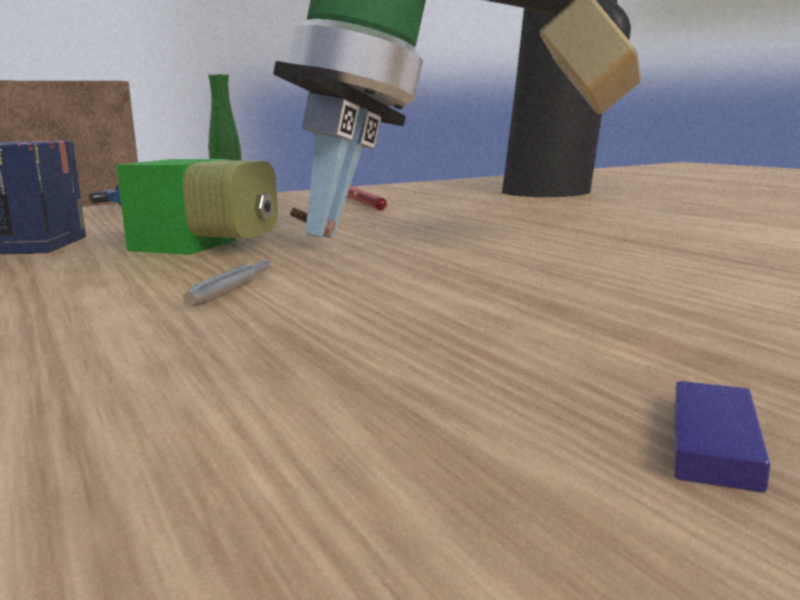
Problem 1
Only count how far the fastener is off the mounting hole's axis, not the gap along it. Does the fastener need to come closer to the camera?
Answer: Yes.

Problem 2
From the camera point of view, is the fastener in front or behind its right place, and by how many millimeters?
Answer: Behind, 3.2 mm

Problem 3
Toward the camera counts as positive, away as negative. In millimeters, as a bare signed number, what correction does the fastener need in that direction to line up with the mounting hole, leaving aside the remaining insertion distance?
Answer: 3.2

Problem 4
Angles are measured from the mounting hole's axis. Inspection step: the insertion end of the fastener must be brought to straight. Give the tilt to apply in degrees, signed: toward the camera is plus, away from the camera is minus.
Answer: -10°

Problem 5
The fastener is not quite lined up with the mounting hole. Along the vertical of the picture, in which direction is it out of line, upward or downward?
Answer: Downward

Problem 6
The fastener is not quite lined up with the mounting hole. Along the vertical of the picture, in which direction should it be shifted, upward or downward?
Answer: Upward

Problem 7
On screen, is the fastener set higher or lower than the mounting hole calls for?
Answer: lower

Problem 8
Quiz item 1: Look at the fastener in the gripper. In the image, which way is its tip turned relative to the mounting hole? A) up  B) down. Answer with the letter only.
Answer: A

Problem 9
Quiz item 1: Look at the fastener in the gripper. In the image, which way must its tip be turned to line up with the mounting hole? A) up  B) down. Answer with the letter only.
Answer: B

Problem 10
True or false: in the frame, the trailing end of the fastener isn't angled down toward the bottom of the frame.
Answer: False
